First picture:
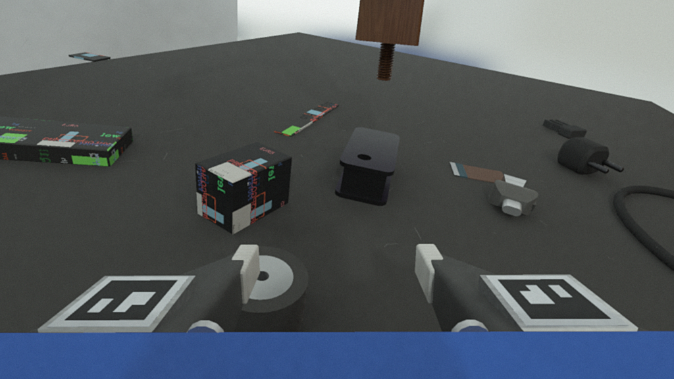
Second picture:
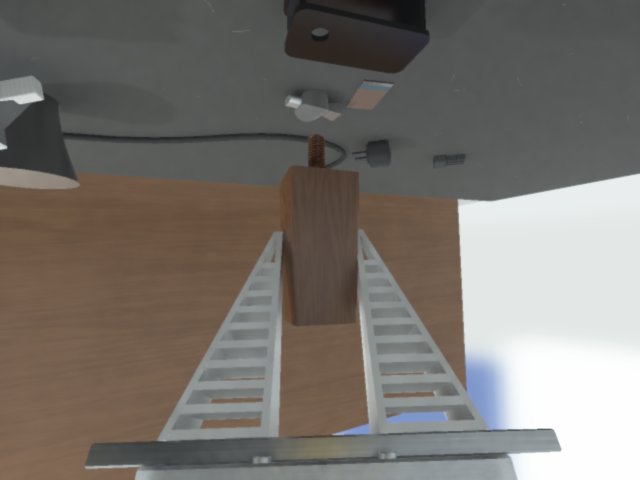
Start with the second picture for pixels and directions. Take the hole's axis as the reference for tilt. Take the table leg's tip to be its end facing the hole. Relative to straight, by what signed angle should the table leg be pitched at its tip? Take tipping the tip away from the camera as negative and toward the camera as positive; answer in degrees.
+5°

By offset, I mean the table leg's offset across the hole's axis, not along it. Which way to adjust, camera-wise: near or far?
Near.

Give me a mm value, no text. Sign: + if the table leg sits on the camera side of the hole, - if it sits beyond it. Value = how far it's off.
-1.5

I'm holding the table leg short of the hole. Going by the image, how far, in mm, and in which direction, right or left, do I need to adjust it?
3.1 mm, right
